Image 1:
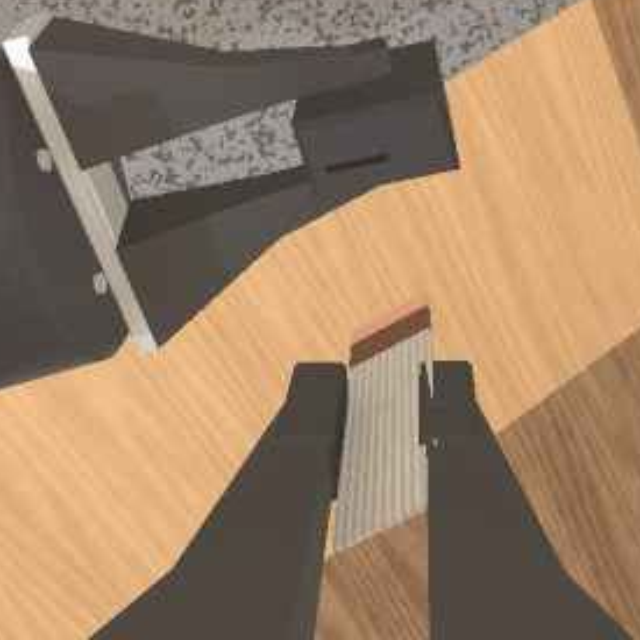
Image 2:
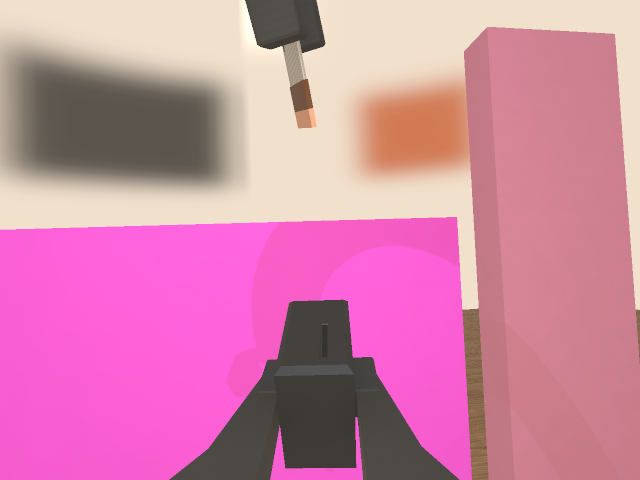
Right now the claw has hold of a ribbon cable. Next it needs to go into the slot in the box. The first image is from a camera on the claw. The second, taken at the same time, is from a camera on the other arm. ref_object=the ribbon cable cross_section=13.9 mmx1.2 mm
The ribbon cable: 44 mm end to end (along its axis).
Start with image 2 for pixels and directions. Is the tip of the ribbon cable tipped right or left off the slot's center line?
Right
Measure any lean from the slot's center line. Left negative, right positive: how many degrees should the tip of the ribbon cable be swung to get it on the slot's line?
-8°
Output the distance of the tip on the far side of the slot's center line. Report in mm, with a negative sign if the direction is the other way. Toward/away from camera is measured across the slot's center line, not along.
7.7
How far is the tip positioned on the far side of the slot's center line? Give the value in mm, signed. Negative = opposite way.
7.7
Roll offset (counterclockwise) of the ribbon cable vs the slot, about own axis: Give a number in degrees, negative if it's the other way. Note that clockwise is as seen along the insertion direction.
18
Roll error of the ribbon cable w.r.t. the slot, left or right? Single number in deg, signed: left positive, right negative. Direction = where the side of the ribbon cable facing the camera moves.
-18
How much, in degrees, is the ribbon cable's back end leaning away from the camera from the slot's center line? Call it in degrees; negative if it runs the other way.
1
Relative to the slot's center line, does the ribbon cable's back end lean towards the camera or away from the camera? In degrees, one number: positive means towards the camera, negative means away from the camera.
-1
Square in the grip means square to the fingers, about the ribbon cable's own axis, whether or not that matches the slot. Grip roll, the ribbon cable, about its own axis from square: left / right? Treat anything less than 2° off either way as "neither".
Right
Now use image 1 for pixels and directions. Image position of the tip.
(390, 314)
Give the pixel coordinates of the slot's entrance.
(356, 164)
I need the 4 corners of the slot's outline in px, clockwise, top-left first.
(324, 167), (386, 154), (388, 161), (326, 174)
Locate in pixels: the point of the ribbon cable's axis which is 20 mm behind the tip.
(389, 391)
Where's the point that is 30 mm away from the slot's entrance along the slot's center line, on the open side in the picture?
(352, 239)
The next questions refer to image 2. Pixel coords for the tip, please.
(306, 127)
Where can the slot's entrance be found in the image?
(324, 339)
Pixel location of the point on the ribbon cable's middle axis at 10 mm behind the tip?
(298, 83)
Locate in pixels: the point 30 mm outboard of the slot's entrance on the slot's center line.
(318, 239)
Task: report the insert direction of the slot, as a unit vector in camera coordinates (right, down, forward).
[0.05, 0.93, 0.36]
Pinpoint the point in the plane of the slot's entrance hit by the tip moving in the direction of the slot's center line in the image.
(319, 323)
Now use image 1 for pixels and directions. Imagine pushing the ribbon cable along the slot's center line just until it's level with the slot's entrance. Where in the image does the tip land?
(387, 150)
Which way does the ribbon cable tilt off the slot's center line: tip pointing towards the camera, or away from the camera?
Away
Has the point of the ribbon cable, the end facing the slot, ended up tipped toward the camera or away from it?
Away from it
